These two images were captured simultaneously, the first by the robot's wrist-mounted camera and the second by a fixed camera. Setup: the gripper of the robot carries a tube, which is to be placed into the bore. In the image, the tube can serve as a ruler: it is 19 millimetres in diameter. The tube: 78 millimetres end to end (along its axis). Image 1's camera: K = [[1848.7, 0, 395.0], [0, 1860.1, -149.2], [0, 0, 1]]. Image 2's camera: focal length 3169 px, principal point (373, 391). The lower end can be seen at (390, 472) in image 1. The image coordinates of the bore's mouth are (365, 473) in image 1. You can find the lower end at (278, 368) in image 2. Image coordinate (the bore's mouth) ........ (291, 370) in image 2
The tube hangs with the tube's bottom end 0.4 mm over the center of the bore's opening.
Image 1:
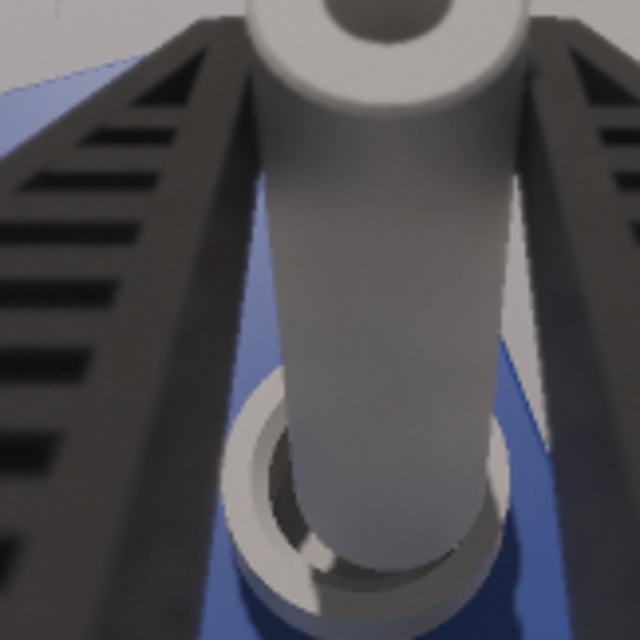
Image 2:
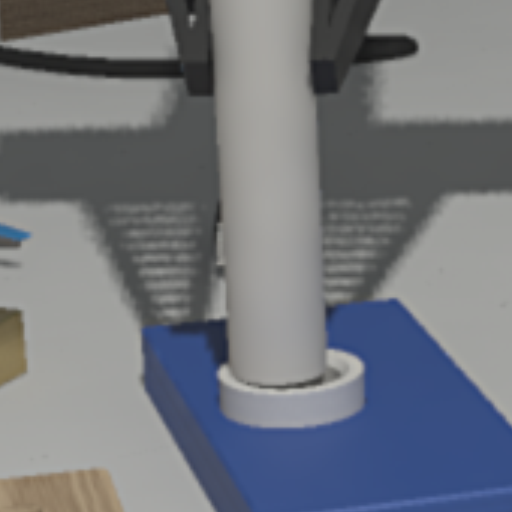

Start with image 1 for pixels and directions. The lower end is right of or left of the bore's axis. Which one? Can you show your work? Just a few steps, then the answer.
Lower end at (390, 472), bore at (365, 473)
Gap along the axis ≈ 0.4 mm
Pushed straight in, it lands at (390, 474)
Its miss has a component of 24.3 px right
Scale that way ≈ 10.16 px/mm
Offset = 24.3 / 10.16 = 2.4 mm
Answer: Right

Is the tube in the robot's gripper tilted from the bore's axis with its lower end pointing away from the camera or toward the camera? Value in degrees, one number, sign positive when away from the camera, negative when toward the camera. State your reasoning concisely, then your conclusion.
Lower end at (390, 472)
50 mm back along its center line: (388, 210)
If it were straight, that would be at (395, 223)
The difference has a component of 12.3 px away from the camera
At about 11.57 px/mm, that's 12.3 / 11.57 = 1.1 mm
Its upper end leans asin(1.1 / 50) = 1° that way, so its lower end points toward the camera
Answer: -1

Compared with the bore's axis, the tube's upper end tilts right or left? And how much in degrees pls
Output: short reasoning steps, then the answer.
Lower end at (390, 472)
50 mm back along its center line: (388, 210)
If it were straight, that would be at (395, 223)
The difference has a component of 6.3 px left
At about 12.87 px/mm, that's 6.3 / 12.87 = 0.5 mm
Its upper end leans asin(0.5 / 50) = 1° that way, so its lower end points right
Answer: 1 degree left
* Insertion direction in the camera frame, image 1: [-0.01, 0.64, 0.77]
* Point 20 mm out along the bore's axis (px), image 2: (285, 271)
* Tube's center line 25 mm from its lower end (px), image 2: (272, 245)
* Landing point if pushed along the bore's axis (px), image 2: (278, 370)
